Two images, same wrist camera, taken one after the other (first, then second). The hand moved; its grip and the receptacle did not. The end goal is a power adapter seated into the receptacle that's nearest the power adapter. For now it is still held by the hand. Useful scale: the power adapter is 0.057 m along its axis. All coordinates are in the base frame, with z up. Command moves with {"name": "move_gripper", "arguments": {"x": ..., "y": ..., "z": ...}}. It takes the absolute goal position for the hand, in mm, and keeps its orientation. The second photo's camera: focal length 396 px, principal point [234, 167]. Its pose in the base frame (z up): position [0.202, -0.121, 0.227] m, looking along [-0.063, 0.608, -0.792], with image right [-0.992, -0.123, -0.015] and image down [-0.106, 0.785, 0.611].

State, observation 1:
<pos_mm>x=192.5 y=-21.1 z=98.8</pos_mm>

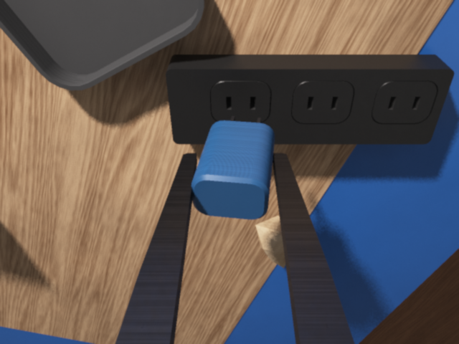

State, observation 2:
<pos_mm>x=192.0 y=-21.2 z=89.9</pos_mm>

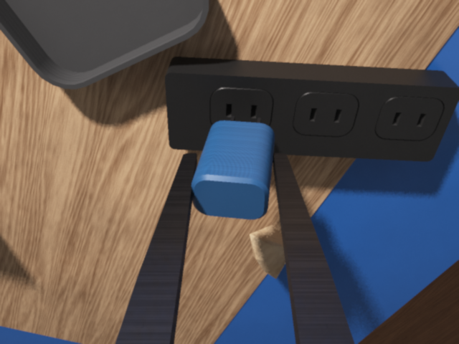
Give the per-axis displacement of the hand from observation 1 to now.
x=-0.5 y=-0.1 z=-8.9
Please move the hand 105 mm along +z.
{"name": "move_gripper", "arguments": {"x": 192.0, "y": -21.2, "z": 194.9}}
